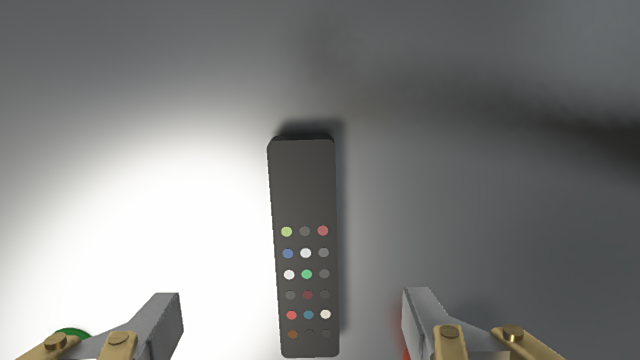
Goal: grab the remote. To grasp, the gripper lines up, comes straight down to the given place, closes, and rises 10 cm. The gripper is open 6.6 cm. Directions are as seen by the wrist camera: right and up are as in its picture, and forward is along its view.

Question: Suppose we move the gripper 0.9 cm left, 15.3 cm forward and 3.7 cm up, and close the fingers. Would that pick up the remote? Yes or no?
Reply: Yes

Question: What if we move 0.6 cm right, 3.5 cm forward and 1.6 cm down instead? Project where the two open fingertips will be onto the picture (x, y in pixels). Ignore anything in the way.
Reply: (228, 324) and (399, 320)

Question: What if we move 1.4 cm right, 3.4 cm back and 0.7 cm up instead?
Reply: (193, 329) and (494, 324)

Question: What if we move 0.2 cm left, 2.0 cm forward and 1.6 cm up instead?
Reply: (196, 246) and (385, 242)

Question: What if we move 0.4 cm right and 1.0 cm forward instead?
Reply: (205, 301) and (408, 297)

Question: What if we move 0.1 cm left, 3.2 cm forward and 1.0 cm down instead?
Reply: (207, 312) and (382, 308)

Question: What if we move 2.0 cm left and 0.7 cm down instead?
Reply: (117, 336) and (336, 332)

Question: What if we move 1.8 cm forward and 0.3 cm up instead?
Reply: (199, 287) and (391, 284)
